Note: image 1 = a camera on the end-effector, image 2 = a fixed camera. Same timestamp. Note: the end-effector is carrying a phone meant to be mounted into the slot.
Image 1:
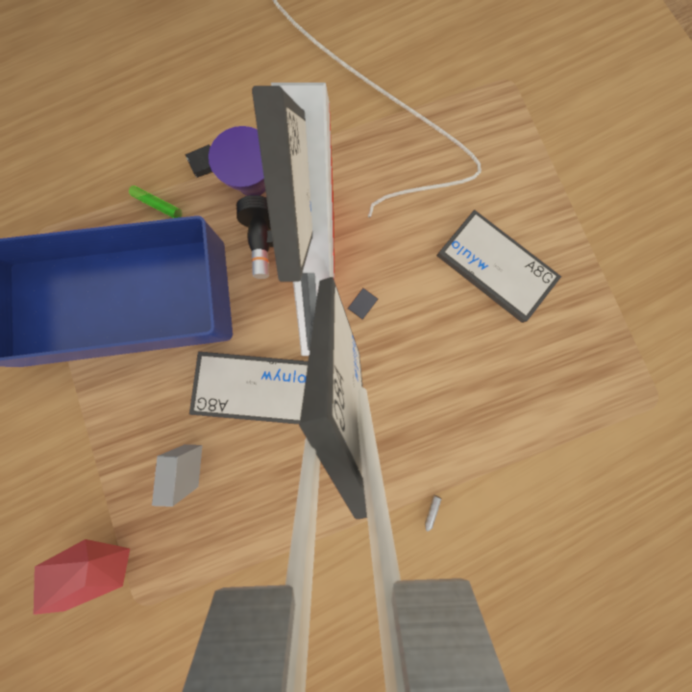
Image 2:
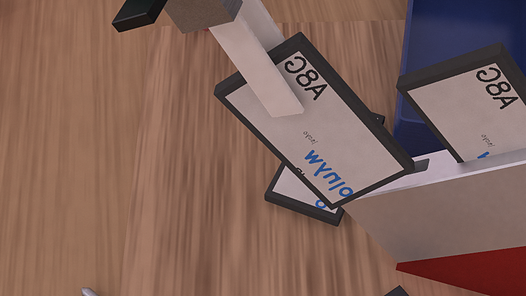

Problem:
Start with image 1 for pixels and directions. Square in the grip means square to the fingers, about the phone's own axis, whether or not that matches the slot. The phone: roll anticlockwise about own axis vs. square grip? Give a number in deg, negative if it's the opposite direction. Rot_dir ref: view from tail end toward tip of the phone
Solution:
16.9
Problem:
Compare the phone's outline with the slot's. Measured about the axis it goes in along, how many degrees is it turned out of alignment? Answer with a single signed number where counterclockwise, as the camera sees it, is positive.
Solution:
+16.9 degrees
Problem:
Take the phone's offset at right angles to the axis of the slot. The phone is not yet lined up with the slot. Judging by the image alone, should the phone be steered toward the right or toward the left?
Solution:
Toward the left
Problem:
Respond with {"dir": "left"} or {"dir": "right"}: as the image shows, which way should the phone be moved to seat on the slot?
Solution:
{"dir": "left"}
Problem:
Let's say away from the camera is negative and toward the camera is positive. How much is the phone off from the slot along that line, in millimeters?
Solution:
+5.1 mm
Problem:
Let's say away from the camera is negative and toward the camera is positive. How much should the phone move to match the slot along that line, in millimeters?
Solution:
-5.1 mm
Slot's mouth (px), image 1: [310, 314]
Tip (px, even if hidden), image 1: [340, 320]
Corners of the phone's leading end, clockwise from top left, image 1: [319, 280], [332, 276], [358, 353], [347, 356]
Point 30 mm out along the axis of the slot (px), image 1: [307, 338]
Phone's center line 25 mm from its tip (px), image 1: [341, 341]
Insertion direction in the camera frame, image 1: [-0.02, -0.57, 0.82]
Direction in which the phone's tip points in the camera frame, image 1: [-0.02, -0.57, 0.82]
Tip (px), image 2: [371, 186]
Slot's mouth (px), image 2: [386, 173]
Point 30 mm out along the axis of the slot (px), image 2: [360, 144]
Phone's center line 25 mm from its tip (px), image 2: [348, 161]
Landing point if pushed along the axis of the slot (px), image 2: [383, 199]
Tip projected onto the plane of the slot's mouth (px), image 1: [340, 310]
